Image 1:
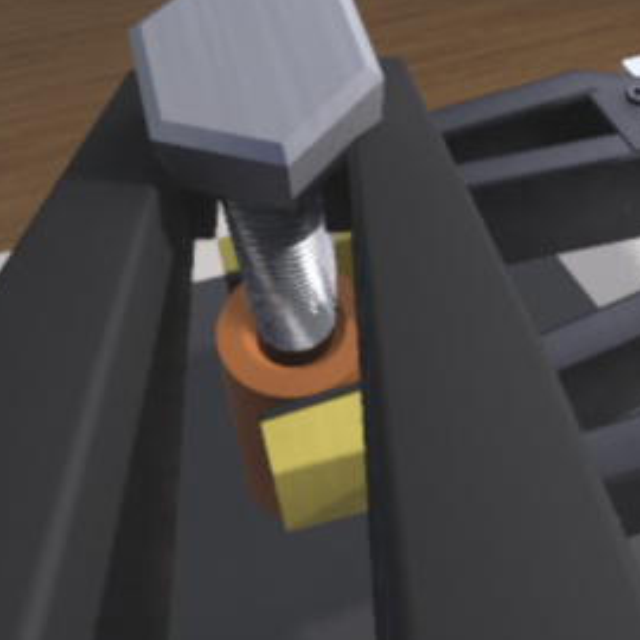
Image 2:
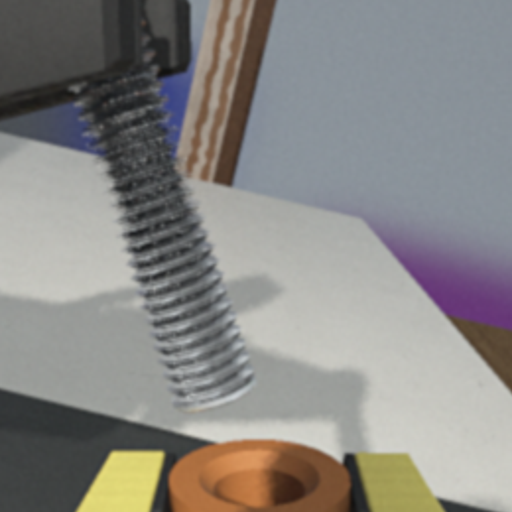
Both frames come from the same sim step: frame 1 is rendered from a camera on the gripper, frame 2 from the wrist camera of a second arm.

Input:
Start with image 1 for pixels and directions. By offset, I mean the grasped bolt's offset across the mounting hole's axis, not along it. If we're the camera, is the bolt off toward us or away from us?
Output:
toward us
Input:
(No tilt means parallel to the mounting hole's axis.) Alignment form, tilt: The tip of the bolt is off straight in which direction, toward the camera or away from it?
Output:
The tip is off straight by 17° away from the camera.
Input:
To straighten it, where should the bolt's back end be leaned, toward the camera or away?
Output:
It should be leaned away from the camera.
